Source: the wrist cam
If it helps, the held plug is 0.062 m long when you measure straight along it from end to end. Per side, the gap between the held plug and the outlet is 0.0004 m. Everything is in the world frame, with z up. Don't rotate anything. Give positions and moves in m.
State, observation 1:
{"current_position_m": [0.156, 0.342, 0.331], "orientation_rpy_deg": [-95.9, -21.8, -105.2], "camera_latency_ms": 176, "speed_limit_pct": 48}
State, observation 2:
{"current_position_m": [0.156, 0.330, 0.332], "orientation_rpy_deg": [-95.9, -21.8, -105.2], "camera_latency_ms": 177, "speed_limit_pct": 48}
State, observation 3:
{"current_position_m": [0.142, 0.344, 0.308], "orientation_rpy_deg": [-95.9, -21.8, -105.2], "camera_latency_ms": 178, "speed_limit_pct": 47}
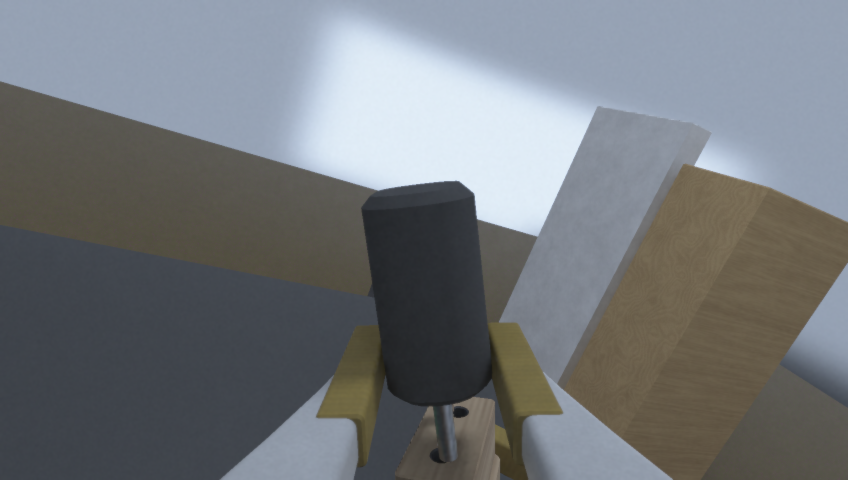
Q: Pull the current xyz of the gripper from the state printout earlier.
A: [0.142, 0.344, 0.308]
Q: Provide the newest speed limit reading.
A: 47%
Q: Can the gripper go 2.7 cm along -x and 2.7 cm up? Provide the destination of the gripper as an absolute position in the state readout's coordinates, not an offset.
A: [0.115, 0.344, 0.335]
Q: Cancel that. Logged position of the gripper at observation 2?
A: [0.156, 0.330, 0.332]
